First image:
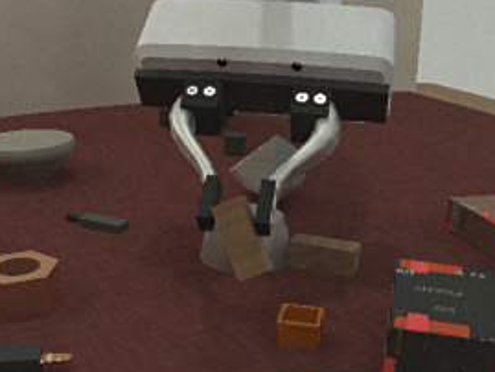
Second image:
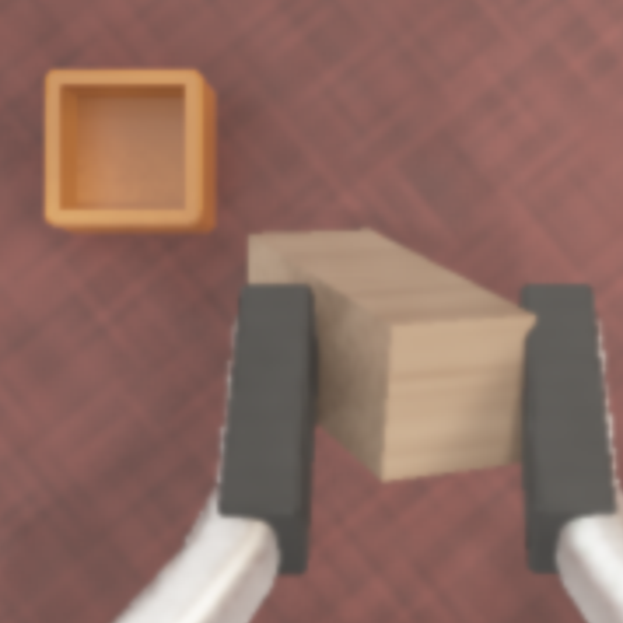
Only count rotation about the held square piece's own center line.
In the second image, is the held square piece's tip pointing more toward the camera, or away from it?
away
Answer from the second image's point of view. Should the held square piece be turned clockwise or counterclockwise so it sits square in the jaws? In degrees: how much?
counterclockwise, 5 degrees
